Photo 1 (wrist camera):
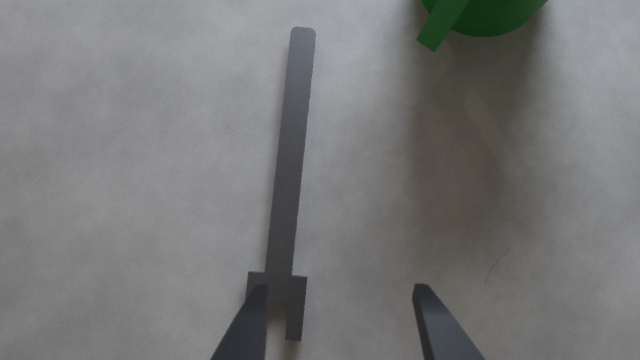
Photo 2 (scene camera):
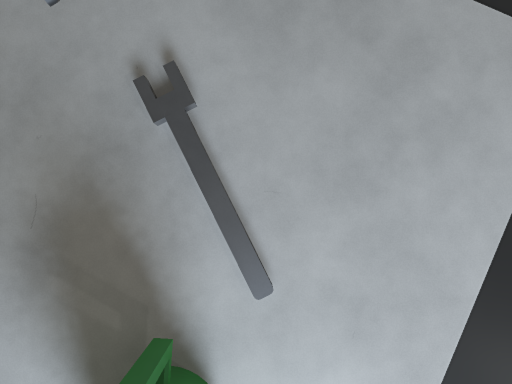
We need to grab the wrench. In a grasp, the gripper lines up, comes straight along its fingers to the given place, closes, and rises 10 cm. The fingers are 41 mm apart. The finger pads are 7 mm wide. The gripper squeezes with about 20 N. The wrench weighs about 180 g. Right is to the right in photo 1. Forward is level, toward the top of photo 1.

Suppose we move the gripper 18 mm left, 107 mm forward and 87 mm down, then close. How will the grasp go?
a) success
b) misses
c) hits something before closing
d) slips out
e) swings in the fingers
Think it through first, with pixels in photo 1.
Open fingertips: [249, 50] and [332, 51]
Their height above the table: 37 mm
Way in: clear.
Between the pads: nothing. They close 37 mm short of it.
Answer: b

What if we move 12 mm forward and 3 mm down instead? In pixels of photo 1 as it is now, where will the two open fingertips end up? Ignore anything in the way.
[270, 246] and [410, 246]
